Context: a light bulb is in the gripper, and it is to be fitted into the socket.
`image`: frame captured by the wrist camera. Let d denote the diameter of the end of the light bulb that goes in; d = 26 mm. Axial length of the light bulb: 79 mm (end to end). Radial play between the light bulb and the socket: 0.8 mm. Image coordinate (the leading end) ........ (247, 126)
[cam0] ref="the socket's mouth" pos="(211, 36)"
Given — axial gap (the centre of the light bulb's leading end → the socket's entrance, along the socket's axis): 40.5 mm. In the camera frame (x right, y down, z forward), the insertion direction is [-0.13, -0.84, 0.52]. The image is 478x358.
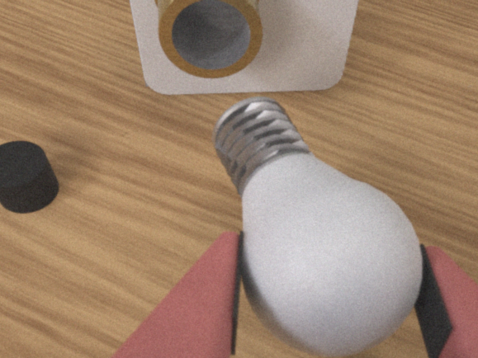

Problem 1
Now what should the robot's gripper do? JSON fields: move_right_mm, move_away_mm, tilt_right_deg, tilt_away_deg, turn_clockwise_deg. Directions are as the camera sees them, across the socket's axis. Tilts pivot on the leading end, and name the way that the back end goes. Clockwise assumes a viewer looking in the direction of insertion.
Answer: {"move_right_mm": -8.5, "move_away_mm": -5.0, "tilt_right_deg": -18, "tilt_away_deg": -2, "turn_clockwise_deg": 0}
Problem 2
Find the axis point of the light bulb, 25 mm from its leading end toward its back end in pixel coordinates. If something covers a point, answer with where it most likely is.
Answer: (281, 183)
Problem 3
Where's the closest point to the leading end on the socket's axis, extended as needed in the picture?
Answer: (219, 117)
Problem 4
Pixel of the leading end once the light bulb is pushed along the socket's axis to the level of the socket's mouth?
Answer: (236, 47)
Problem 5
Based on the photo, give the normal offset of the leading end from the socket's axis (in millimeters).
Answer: 10
